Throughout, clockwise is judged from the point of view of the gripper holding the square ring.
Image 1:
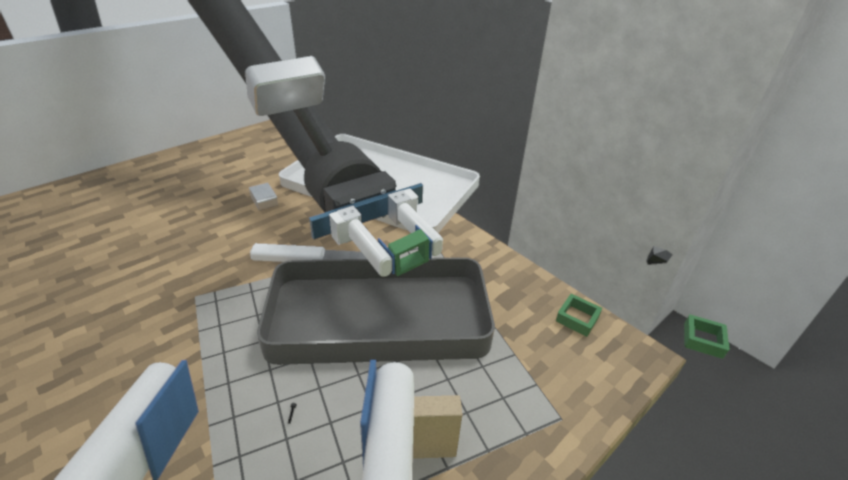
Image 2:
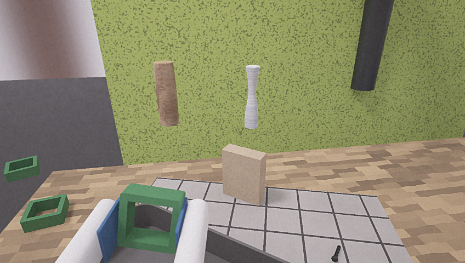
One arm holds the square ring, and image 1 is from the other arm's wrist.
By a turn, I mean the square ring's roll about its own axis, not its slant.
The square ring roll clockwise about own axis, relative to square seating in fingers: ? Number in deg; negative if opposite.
9

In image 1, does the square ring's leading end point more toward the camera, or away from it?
Toward

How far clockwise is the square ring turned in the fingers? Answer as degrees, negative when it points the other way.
9
